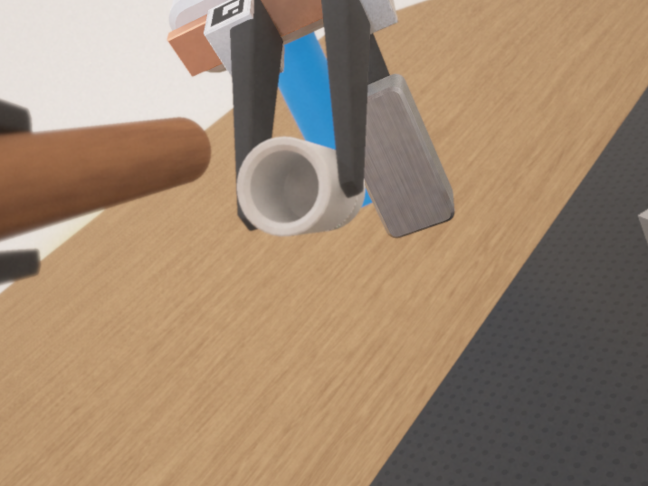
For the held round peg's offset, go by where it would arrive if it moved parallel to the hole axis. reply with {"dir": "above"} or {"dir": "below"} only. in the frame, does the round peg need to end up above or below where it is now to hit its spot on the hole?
{"dir": "below"}

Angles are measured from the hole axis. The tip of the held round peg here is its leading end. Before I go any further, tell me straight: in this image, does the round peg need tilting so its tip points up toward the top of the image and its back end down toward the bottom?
No

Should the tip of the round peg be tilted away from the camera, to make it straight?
No

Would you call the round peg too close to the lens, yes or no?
No
